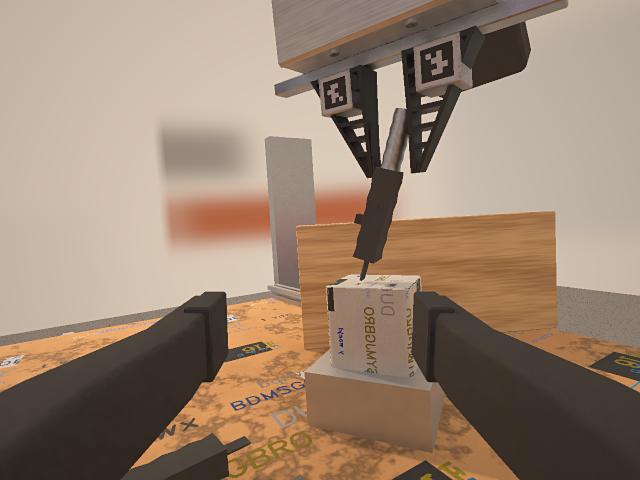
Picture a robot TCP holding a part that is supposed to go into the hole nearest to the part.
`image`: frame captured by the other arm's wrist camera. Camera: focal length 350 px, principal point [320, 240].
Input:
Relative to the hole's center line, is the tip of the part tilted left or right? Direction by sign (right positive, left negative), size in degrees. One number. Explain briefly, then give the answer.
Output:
Tip at [361, 279]
50 mm back along its center line: [388, 177]
If it were straight, that would be at [356, 176]
The difference has a component of 30.5 px right
At about 2.18 px/mm, that's 30.5 / 2.18 = 14.0 mm
Its upper end leans asin(14.0 / 50) = 16° that way, so its tip points left
Answer: -16
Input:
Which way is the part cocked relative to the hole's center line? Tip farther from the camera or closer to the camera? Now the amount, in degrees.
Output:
farther, 10 degrees
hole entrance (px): [358, 284]
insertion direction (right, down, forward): [0.06, 1.00, 0.06]
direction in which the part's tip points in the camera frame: [-0.20, 0.95, 0.25]
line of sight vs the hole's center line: 79 degrees
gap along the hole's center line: 1.4 mm
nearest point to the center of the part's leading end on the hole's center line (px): [357, 281]
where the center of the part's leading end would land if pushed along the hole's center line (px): [362, 282]
